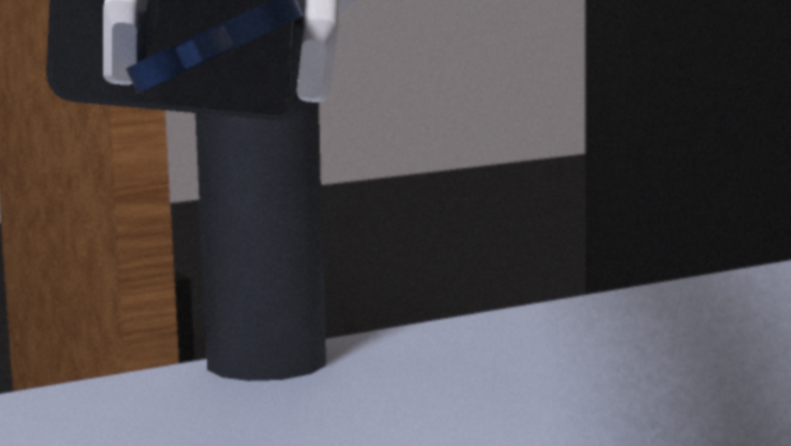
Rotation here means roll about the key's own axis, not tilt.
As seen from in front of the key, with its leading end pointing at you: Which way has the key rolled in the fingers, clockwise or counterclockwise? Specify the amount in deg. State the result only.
30 degrees counterclockwise
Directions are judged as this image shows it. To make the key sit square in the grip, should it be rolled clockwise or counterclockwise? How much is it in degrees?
30 degrees clockwise
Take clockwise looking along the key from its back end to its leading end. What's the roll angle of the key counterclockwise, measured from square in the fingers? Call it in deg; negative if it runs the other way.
-30
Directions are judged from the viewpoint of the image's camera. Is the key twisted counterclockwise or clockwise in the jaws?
counterclockwise
